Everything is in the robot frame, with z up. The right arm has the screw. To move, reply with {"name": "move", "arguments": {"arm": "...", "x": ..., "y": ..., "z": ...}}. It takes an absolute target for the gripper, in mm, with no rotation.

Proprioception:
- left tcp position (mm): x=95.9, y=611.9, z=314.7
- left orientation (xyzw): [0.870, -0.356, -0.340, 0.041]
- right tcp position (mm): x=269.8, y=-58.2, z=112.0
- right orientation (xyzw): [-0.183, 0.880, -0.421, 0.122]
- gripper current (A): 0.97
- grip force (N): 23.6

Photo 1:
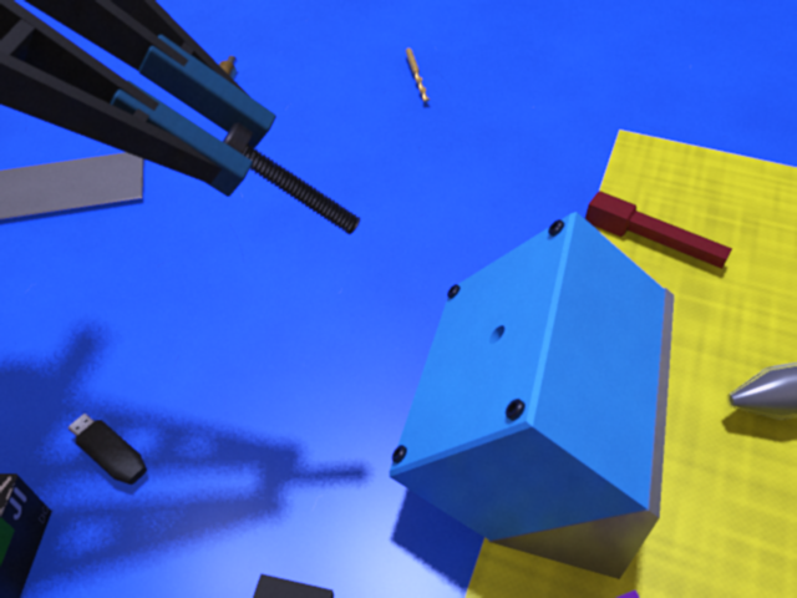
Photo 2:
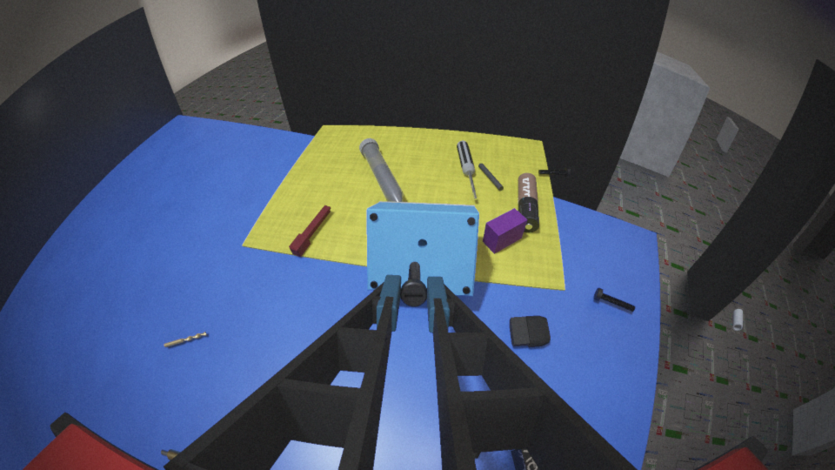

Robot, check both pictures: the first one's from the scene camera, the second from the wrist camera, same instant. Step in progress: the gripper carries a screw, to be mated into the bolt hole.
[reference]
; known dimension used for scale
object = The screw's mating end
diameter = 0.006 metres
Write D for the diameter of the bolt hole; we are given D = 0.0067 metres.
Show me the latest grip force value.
23.6 N
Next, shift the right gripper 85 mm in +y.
{"name": "move", "arguments": {"arm": "right", "x": 269.8, "y": 26.8, "z": 112.0}}
